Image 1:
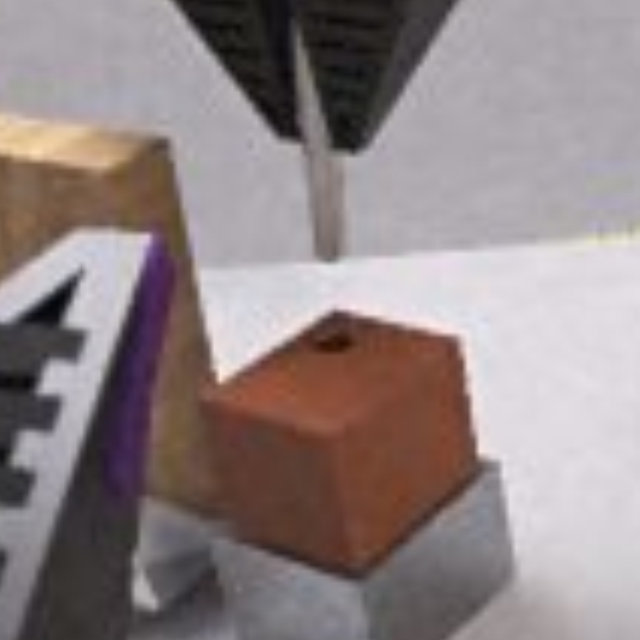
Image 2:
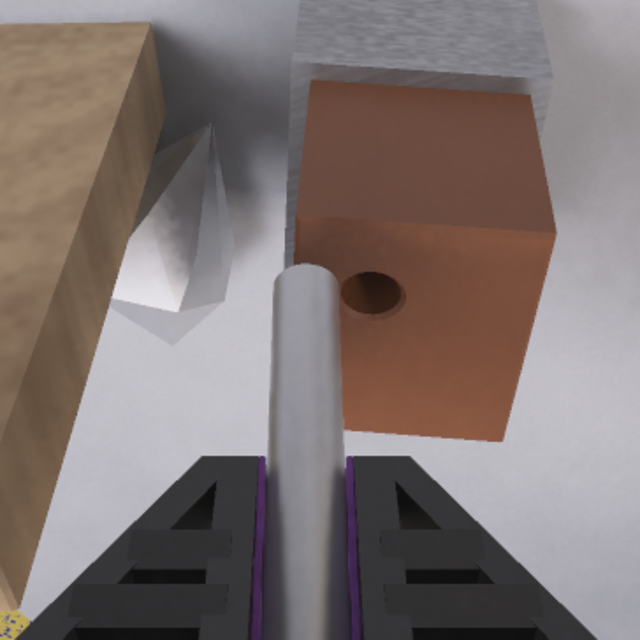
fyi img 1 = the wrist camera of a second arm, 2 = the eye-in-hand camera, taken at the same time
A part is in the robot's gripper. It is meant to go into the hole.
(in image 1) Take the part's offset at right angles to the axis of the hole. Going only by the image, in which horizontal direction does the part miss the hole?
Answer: Rightward
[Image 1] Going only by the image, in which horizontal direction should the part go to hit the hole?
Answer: Leftward
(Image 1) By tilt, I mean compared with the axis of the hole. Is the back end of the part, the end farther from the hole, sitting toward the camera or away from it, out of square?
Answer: Toward the camera
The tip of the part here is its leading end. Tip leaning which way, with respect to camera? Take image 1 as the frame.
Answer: Away from the camera.
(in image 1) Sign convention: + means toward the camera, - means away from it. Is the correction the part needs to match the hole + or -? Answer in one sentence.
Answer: The correction is +.
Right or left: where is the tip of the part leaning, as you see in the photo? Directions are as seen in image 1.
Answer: left
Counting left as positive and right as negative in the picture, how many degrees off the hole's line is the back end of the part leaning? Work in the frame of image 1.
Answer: -3°
